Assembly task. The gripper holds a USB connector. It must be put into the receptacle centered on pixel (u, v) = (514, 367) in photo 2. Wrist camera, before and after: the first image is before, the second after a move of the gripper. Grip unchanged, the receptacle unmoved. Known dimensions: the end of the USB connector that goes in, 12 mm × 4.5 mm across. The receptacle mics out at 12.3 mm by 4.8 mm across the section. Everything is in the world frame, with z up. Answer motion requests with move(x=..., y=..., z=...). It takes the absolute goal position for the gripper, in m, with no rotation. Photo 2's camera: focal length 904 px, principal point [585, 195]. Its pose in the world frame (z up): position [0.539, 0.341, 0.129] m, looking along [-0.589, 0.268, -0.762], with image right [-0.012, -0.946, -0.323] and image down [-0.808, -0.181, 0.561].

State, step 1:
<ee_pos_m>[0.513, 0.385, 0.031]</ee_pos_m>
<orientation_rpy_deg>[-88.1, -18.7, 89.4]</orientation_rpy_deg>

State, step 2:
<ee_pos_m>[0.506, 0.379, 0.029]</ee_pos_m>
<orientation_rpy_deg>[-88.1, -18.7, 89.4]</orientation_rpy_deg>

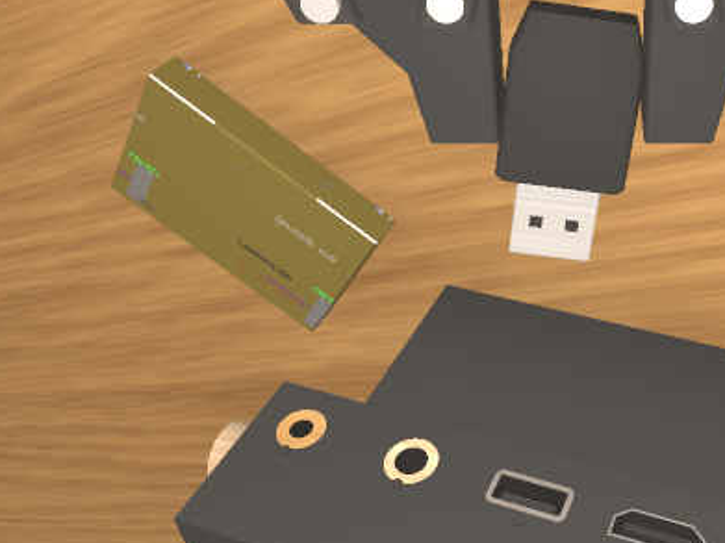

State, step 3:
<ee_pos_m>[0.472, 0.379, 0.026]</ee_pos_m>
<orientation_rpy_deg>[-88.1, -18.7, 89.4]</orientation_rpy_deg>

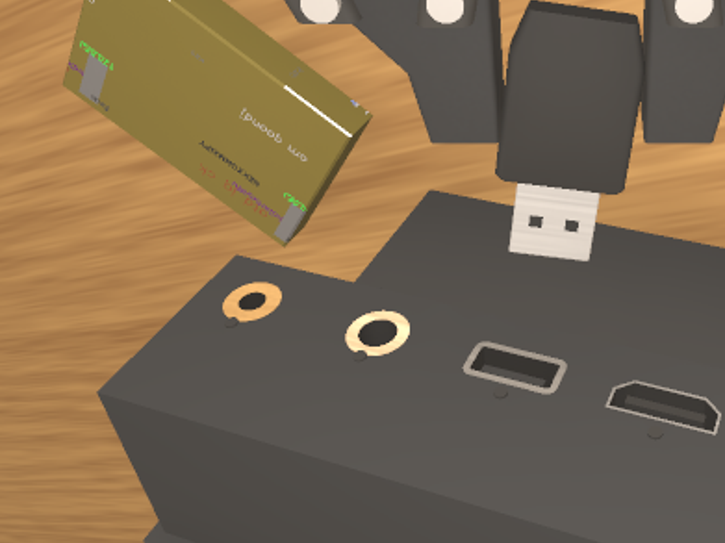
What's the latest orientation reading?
[-88.1, -18.7, 89.4]

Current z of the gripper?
0.026

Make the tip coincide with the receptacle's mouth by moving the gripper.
move(x=0.463, y=0.379, z=0.042)
